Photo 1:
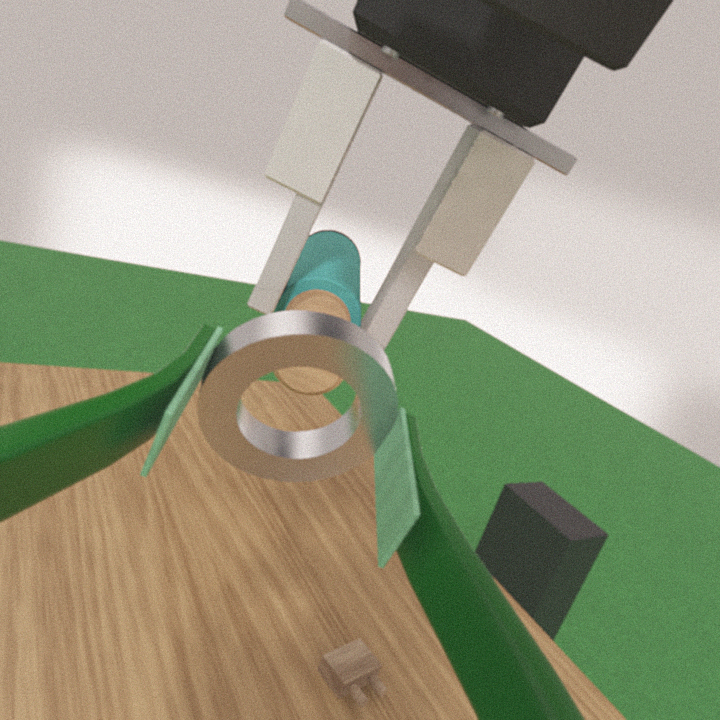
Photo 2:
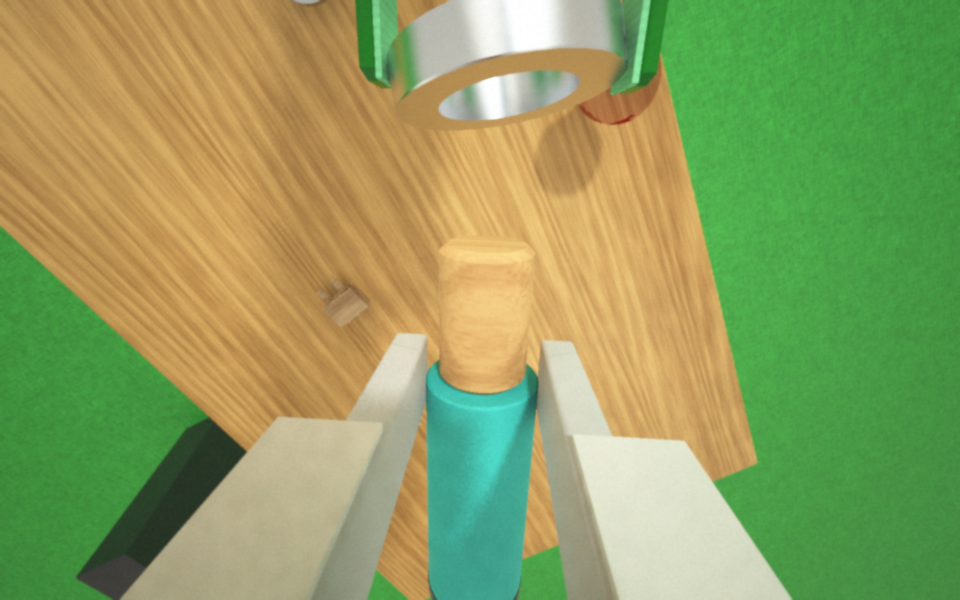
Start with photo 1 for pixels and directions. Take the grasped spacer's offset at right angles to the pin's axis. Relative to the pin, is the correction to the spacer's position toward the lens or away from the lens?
Away from the lens

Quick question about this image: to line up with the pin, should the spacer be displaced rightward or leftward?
It should be displaced rightward.

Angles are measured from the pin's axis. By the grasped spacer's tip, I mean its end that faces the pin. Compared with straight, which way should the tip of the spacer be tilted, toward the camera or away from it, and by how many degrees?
Away from the camera, 12°

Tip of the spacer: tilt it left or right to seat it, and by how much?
Right by 8°
